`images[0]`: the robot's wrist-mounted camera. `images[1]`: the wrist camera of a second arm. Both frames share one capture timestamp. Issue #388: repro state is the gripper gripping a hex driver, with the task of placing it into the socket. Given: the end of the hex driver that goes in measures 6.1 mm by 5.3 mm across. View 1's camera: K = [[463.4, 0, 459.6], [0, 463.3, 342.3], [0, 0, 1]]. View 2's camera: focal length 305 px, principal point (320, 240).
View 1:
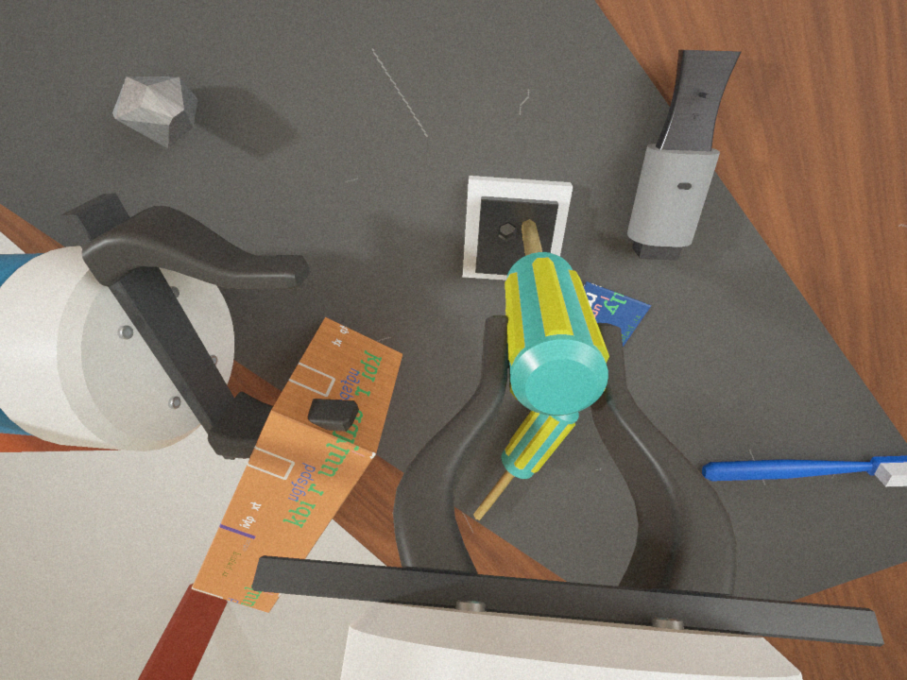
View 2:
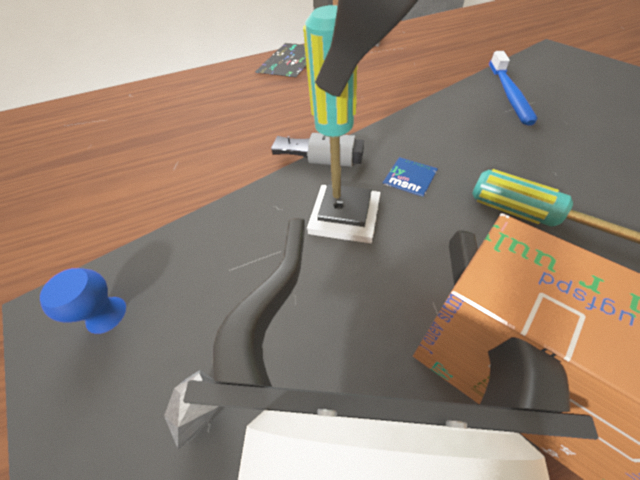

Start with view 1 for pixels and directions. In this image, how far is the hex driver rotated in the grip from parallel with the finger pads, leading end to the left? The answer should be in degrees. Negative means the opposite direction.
0
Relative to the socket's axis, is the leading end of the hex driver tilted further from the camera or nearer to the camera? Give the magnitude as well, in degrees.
further, 1 degree
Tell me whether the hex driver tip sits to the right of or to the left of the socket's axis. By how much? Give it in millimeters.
right, 8.8 mm
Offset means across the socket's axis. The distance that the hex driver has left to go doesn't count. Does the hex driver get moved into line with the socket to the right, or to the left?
left
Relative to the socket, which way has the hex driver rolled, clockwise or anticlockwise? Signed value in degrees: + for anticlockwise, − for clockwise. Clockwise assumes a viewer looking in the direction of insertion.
0
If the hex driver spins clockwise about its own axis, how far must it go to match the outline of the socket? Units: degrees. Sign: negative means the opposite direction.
0
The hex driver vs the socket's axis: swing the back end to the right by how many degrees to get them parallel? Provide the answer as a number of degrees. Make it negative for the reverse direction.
0
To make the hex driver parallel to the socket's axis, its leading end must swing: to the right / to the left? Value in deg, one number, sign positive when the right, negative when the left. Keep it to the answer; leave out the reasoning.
0
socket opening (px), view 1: (507, 231)
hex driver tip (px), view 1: (528, 226)
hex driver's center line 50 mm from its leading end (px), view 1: (538, 277)
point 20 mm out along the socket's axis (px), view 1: (509, 250)
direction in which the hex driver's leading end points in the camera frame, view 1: [0.06, -0.54, 0.84]
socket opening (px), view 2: (338, 205)
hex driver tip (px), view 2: (336, 195)
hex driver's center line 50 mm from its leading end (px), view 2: (334, 132)
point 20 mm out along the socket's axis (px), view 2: (338, 183)
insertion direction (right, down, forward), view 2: [0.06, 0.60, 0.80]
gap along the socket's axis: 0.2 mm
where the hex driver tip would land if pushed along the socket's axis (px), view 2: (336, 196)
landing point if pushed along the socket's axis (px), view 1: (528, 226)
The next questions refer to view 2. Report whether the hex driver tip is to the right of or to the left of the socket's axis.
left
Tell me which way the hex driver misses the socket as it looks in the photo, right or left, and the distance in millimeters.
Left, 1.2 millimeters
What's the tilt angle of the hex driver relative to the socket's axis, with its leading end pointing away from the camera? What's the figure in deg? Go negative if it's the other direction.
1
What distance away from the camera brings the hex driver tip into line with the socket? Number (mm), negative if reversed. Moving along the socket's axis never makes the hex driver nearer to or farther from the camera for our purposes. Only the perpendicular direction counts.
-8.8
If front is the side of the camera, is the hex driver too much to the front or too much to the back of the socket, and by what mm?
Too much to the back, 8.8 mm.
